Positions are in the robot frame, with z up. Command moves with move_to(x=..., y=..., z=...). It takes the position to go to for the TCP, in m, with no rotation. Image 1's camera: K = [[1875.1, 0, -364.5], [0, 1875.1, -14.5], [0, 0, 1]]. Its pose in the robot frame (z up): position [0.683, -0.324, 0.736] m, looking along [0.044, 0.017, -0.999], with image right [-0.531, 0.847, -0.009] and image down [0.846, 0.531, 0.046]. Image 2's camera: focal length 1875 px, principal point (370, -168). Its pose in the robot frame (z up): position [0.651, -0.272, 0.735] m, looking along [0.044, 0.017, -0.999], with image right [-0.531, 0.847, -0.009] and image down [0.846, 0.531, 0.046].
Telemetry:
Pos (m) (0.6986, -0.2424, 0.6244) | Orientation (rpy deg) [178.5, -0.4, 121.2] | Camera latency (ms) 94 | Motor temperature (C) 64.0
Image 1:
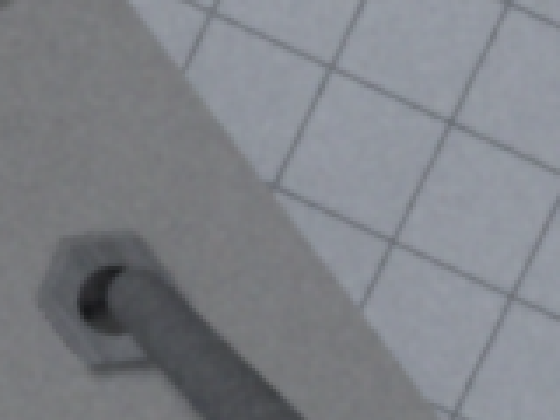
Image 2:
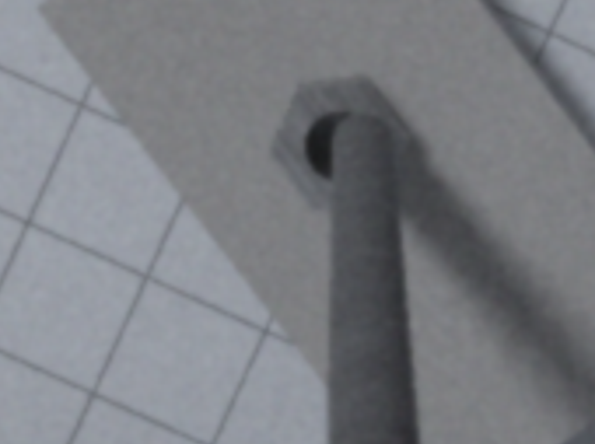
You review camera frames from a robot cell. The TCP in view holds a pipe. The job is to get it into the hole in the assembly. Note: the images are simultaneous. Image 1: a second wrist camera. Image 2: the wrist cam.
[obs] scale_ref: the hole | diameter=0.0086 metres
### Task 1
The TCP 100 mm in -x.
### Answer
move_to(x=0.5986, y=-0.2424, z=0.6244)
